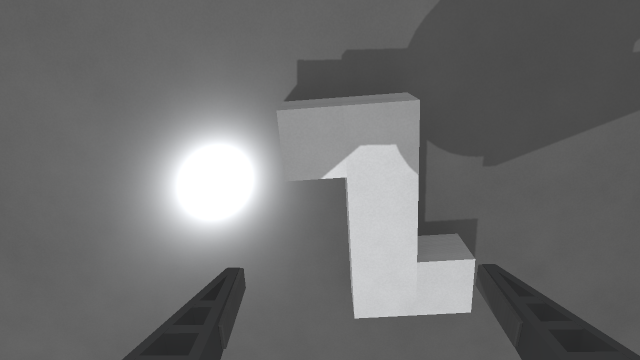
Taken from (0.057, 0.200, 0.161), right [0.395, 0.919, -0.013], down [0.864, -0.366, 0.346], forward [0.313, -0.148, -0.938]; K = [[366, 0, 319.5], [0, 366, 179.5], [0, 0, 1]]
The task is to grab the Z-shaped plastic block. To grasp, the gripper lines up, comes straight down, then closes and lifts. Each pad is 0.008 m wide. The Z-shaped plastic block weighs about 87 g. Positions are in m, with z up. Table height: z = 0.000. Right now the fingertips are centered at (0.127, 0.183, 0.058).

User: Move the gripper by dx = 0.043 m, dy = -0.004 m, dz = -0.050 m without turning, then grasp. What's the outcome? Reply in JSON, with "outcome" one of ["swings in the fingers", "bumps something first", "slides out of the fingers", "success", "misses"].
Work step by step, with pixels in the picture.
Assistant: Open fingertips: (298, 287) and (451, 285)
Their height above the table: 0.008 m
Way in: a finger hits the Z-shaped plastic block at (461, 311).
Answer: {"outcome": "bumps something first"}

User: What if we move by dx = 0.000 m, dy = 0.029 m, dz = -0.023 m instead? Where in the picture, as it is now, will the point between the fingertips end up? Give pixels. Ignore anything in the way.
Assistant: (427, 214)

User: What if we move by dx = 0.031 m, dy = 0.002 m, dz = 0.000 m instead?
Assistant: (396, 343)
